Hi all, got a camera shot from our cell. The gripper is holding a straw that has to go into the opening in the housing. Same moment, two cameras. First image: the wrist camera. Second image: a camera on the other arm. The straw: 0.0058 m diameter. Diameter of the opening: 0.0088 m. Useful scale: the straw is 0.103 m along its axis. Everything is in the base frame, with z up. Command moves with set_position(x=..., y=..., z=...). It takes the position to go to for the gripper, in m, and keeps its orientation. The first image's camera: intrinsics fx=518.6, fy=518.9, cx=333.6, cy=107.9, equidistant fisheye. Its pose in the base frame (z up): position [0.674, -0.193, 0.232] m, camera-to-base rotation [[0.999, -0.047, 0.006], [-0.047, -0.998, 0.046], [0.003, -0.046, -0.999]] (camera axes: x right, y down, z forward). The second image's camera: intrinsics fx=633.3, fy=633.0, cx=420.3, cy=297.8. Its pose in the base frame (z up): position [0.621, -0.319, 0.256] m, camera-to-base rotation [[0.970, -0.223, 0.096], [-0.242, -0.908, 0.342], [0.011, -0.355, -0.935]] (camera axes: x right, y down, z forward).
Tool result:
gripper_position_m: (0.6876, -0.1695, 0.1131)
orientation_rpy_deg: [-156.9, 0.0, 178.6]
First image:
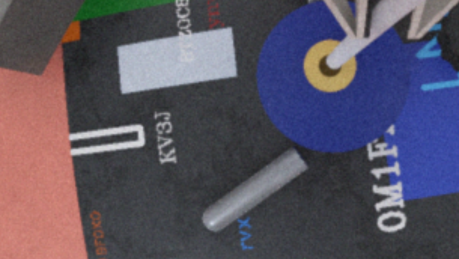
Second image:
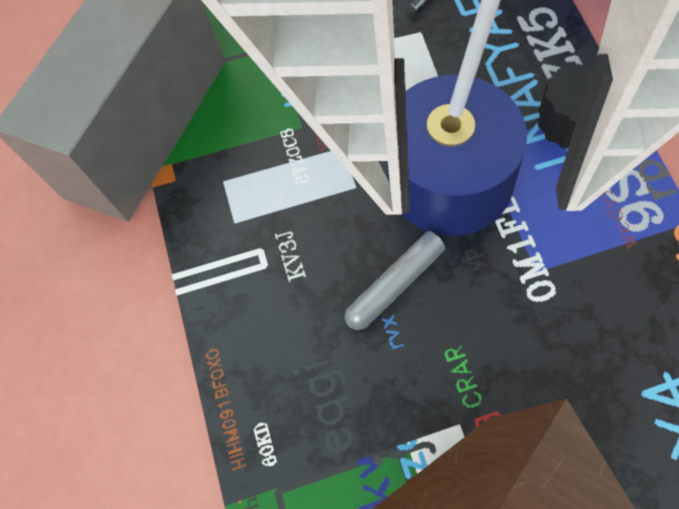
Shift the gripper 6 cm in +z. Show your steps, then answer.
Now at (0.6876, -0.1695, 0.1131)
Move by (0.0000, 0.0000, 0.0600)
x: 0.6876 + 0.0000 = 0.6876
y: -0.1695 + 0.0000 = -0.1695
z: 0.1131 + 0.0600 = 0.1731
=> set_position(x=0.6876, y=-0.1695, z=0.1731)
